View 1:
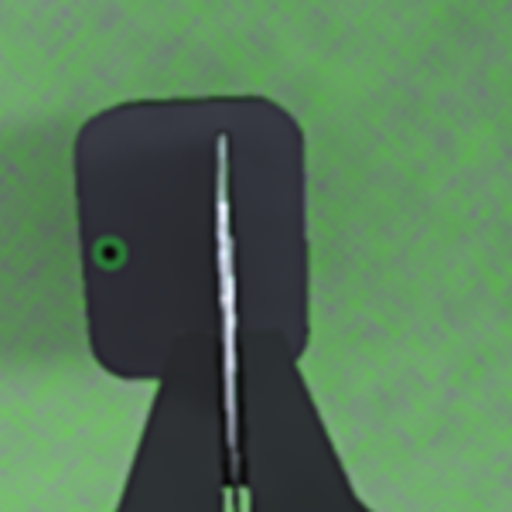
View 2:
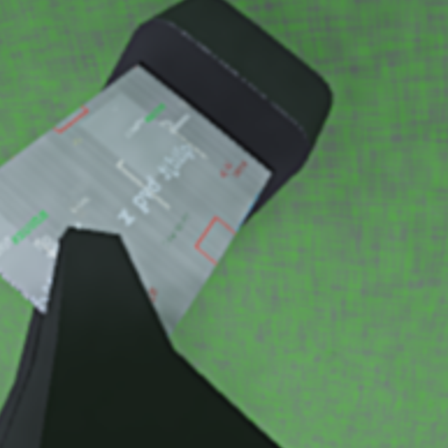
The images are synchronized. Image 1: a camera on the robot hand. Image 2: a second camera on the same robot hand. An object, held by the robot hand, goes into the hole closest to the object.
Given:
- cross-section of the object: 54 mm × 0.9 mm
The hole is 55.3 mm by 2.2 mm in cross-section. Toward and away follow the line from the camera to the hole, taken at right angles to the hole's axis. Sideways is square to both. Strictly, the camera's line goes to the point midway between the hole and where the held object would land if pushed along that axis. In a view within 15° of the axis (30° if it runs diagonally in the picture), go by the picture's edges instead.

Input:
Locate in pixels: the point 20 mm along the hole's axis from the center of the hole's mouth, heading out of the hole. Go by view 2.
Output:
(179, 145)

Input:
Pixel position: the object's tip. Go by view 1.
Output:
(228, 249)

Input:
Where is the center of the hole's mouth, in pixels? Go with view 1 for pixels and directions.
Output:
(228, 248)

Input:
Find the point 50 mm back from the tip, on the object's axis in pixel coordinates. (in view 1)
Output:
(229, 319)

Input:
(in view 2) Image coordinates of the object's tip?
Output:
(204, 118)

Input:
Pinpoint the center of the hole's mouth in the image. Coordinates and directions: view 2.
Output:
(206, 116)

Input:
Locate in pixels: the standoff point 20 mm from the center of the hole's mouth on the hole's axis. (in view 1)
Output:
(229, 269)

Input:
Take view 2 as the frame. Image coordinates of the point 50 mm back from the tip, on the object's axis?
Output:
(123, 207)

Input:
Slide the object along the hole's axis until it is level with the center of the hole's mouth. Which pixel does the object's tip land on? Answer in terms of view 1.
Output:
(228, 248)

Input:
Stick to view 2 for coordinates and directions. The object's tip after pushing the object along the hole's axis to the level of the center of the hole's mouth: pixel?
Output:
(206, 116)
